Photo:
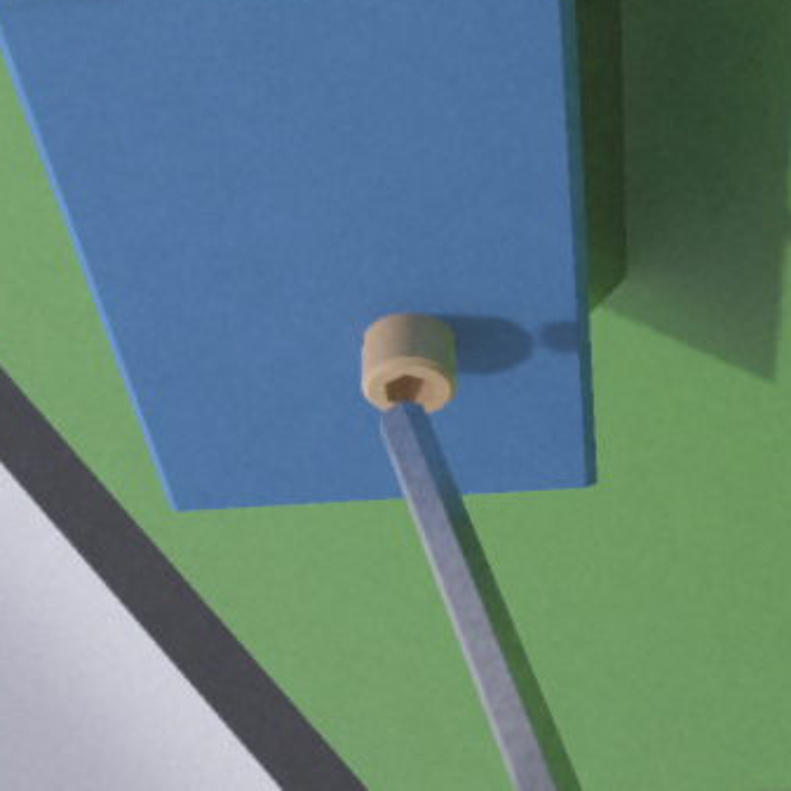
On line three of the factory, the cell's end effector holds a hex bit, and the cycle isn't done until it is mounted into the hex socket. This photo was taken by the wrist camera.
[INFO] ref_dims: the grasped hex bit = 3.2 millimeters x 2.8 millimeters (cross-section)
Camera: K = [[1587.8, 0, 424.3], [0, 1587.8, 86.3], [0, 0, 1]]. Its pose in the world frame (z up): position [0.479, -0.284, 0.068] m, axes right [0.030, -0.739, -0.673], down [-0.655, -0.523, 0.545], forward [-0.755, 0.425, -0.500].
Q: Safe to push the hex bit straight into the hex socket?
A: Not yet. Tilt the hex bit's back end 16 degrees left and 9 degrees away from the camera, pivoting on its tip. Roll it 5 degrees counterclockwise, as seen from its back end. Shift the hex bit 1 mm away from the camera. Then guide it straight in.

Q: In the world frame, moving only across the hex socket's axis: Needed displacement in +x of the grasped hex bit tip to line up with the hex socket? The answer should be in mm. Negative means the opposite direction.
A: -1

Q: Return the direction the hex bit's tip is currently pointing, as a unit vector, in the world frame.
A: [-0.26, 0.83, -0.50]

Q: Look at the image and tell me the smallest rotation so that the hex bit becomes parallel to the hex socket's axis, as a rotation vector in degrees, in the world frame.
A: [-16, -8, -5]

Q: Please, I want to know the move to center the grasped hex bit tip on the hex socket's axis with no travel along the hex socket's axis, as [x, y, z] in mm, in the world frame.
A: [-1.1, -0.5, -0.2]
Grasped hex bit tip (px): [401, 416]
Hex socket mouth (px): [409, 391]
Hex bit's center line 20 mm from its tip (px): [505, 682]
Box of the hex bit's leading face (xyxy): [378, 398, 423, 434]
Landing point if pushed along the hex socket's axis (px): [401, 380]
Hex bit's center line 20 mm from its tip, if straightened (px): [397, 728]
